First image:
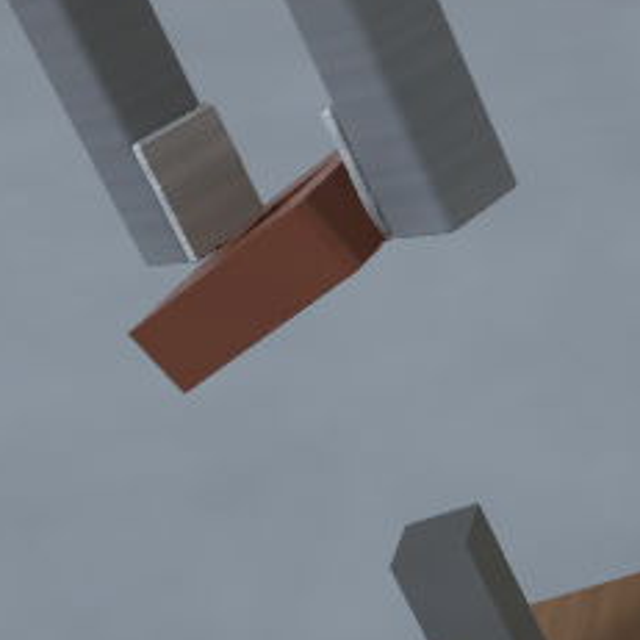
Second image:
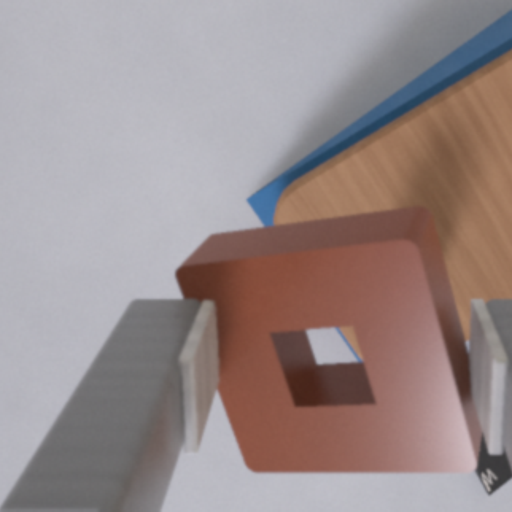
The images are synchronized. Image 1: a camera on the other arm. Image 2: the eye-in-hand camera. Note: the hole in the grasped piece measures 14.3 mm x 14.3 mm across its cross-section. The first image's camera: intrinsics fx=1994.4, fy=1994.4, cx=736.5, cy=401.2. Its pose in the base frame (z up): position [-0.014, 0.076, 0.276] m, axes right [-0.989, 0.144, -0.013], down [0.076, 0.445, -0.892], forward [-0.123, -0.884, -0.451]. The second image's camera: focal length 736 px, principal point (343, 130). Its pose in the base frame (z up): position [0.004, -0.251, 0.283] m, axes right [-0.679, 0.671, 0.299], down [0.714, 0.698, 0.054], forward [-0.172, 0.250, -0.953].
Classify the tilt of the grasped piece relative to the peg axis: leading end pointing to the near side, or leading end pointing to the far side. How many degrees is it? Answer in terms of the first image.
11 degrees to the near side
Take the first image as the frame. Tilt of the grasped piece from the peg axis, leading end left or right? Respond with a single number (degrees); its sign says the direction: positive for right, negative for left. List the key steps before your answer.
Leading end at (335, 264)
10 mm back along its center line: (288, 211)
If it were straight, that would be at (304, 202)
The difference has a component of 18.6 px left
At about 7.11 px/mm, that's 18.6 / 7.11 = 2.6 mm
Its rear end leans asin(2.6 / 10) = 15° that way, so its leading end points right
Answer: 15
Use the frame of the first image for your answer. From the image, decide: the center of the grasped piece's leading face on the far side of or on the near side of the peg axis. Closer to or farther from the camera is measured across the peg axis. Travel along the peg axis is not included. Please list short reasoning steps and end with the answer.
The first image: leading end at (335, 264), peg at (434, 534)
The second image: leading end at (343, 326), peg at (428, 330)
Let g be the gap along the axis, d the offset away from the first image's camera, and s the offset to the right in the first image
s ≈ 4.4 mm
In the first image it looks 41.2 mm out along the axis: 0.91 g + 0.41 d = 41.2
In the second image it looks -3.8 mm out along the axis: 0.5 g - 0.66 d - 0.56 s = -3.8
Solving: g = 33.1 mm, d = 27.1 mm
Answer: Far side
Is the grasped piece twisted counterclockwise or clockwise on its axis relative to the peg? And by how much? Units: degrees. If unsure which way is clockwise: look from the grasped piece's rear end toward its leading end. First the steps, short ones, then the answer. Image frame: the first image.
Across its leading end, its midline runs from (250, 325) to (426, 198)
Matched to the peg, that would run from (234, 343) to (440, 182)
So it's rolled about 17° clockwise
Answer: 17 degrees clockwise
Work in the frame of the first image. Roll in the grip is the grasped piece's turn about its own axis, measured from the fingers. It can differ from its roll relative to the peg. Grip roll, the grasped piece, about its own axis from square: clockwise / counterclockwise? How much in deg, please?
16 degrees counterclockwise
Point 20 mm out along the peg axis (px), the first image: (373, 412)
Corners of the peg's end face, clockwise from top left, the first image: (405, 525), (478, 502), (465, 544), (389, 567)
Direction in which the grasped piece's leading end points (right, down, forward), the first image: [0.62, 0.74, 0.27]
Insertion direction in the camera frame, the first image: [0.35, 0.84, 0.41]
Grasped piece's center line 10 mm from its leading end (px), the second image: (325, 362)
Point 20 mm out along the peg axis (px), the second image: (441, 381)
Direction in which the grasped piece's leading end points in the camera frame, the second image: [0.29, -0.33, 0.90]
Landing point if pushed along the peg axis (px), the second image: (341, 249)
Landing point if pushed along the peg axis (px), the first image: (429, 455)
